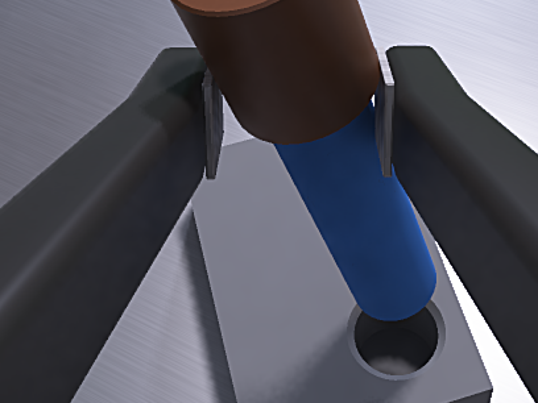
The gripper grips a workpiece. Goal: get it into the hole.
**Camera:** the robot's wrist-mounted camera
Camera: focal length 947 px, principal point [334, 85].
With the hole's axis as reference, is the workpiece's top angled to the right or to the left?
left

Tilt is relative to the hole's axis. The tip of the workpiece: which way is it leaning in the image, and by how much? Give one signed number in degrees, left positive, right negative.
-13°

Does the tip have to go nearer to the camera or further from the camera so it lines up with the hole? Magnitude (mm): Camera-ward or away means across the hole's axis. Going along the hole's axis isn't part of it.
nearer, 4.9 mm

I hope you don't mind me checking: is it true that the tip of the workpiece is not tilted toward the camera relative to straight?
No
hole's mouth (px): [396, 331]
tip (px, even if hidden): [396, 285]
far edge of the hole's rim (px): [396, 292]
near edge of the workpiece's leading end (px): [395, 316]
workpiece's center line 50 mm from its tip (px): [336, 153]
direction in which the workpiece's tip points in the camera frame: [0.26, 0.64, 0.72]
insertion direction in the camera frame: [0.05, 0.60, 0.80]
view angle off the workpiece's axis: 31°
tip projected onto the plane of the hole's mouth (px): [395, 311]
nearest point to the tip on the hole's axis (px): [396, 306]
